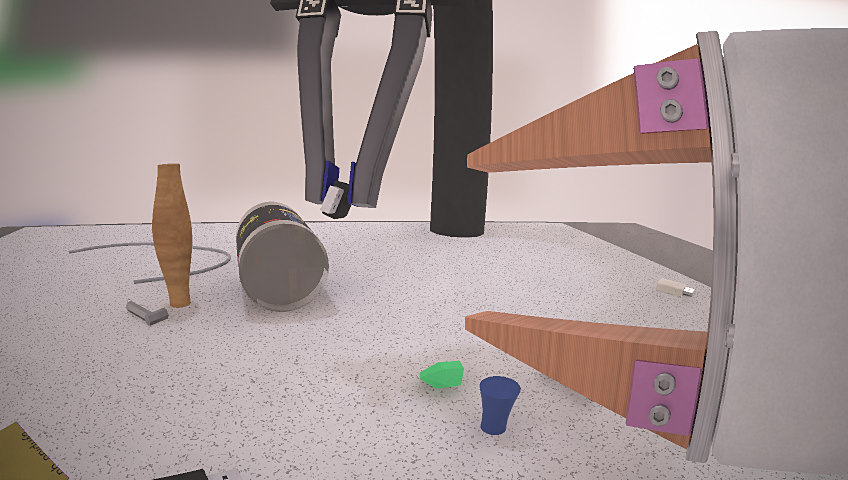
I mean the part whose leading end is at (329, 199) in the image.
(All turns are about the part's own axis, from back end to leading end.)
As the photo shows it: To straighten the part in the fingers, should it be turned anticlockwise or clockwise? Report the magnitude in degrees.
20° anticlockwise
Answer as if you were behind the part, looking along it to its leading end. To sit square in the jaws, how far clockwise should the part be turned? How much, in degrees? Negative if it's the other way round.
20
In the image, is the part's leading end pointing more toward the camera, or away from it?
toward
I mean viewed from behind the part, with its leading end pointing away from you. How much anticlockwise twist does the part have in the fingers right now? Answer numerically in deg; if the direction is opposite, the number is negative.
20
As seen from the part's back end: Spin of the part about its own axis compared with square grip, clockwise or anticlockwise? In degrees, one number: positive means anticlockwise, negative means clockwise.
20
